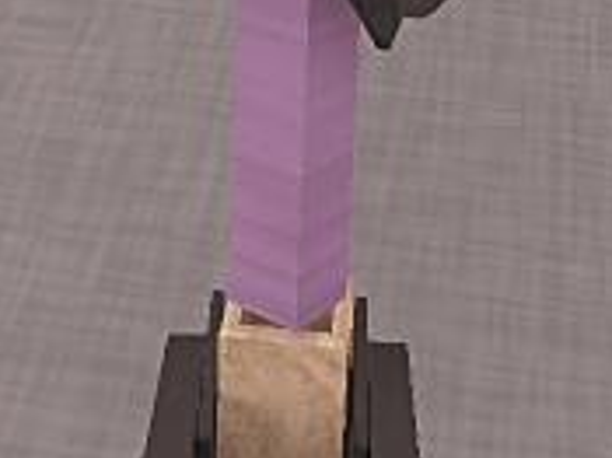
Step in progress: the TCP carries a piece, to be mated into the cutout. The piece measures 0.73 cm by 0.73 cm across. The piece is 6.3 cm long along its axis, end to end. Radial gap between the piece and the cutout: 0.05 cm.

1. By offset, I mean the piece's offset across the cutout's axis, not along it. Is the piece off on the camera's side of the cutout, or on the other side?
the camera's side
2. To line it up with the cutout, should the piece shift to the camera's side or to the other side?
the other side
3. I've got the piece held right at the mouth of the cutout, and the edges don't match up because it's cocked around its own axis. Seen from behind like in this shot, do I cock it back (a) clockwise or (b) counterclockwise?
b
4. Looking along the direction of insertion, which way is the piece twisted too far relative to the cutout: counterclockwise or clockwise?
clockwise
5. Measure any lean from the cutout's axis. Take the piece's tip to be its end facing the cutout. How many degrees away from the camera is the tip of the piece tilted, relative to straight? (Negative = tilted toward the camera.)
-2°
